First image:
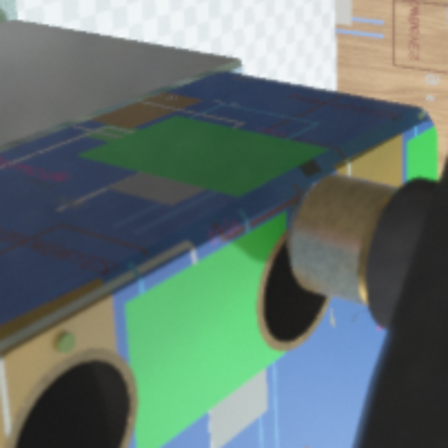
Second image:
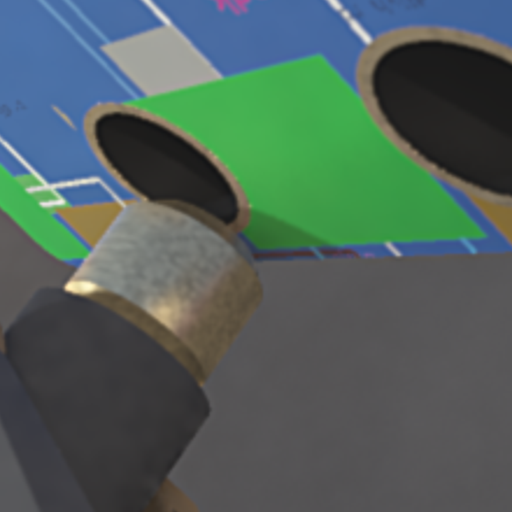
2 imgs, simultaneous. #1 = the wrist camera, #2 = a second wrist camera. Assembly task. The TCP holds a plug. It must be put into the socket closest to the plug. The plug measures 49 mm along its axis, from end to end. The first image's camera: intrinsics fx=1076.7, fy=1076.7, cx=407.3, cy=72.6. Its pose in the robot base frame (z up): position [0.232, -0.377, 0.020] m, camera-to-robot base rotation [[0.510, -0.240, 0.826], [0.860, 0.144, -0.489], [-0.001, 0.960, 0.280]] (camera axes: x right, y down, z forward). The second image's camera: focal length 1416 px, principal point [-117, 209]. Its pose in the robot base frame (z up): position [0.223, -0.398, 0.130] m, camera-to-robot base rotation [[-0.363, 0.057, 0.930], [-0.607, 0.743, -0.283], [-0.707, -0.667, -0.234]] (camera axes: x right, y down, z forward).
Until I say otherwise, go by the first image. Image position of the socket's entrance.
[299, 283]
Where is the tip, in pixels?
[312, 228]
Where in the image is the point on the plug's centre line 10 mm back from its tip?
[378, 245]
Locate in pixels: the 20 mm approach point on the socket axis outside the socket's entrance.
[435, 323]
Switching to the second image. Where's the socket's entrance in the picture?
[165, 170]
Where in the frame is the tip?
[204, 237]
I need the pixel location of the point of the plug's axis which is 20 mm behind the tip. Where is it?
[81, 407]
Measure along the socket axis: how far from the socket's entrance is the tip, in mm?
1 mm
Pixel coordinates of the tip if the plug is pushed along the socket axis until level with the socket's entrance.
[212, 226]
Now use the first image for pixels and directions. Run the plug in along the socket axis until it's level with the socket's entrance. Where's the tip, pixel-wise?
[303, 225]
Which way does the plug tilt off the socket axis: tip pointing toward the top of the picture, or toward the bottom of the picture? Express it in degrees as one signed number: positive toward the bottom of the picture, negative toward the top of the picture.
0
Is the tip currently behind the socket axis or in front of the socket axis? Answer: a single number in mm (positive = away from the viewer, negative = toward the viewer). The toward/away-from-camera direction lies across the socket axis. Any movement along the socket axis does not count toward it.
-3
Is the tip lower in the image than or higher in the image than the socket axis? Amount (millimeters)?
Higher, 7 mm
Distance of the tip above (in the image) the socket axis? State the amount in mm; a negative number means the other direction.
7
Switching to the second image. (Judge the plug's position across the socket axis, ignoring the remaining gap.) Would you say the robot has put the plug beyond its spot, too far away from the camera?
Yes
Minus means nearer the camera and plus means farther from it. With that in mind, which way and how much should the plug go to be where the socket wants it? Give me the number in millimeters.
-4 mm
